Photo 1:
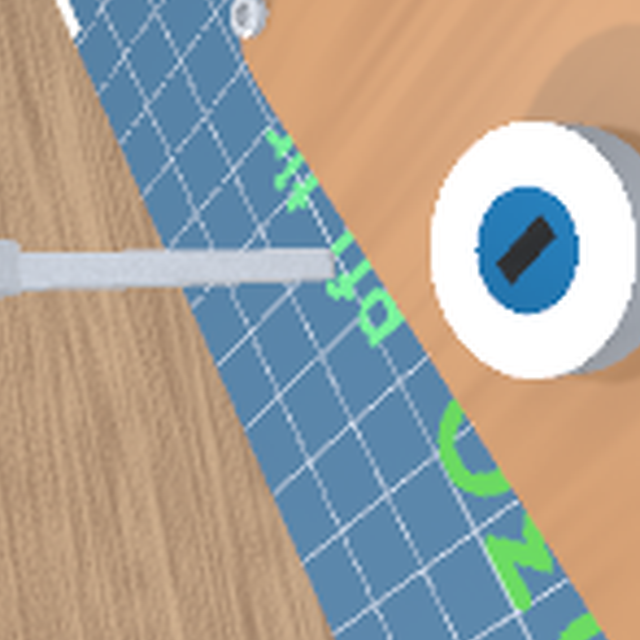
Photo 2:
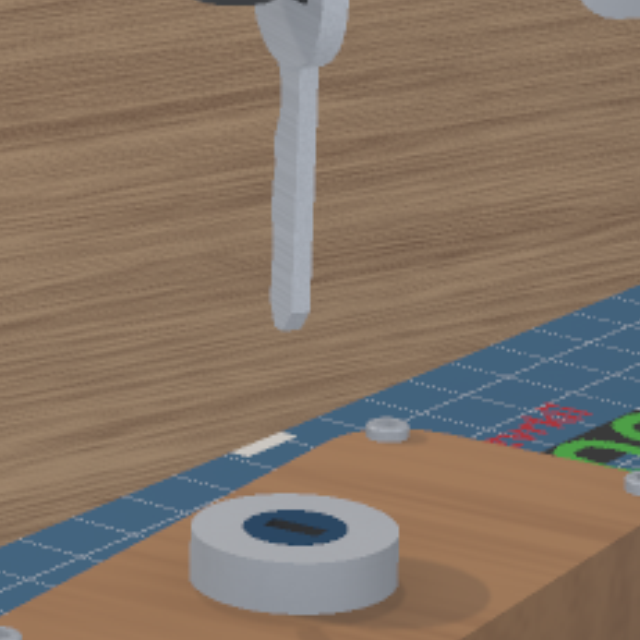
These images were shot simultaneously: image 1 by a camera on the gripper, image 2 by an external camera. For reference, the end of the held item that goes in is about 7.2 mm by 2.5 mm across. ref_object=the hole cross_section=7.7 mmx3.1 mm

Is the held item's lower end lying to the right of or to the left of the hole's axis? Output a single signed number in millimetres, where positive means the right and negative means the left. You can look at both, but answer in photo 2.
-2
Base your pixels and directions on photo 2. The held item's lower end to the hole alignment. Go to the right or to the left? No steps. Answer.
right
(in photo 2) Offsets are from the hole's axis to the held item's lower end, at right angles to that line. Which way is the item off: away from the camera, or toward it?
away
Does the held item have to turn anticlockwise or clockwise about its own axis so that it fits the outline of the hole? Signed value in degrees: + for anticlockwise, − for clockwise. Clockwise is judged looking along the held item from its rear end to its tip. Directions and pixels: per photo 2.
+35.6
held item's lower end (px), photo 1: (326, 265)
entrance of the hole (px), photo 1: (525, 250)
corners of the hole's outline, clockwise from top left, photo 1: (540, 213), (557, 235), (511, 286), (495, 263)
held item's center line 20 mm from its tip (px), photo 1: (146, 270)
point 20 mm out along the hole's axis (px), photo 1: (387, 252)
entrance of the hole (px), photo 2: (295, 527)
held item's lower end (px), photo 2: (287, 327)
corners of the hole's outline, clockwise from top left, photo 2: (262, 525), (274, 518), (328, 530), (316, 537)
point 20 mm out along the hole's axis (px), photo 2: (300, 374)
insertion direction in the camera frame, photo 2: [-0.04, 0.97, 0.26]
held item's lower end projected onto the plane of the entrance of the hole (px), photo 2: (280, 521)
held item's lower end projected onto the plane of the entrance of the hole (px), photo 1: (506, 260)
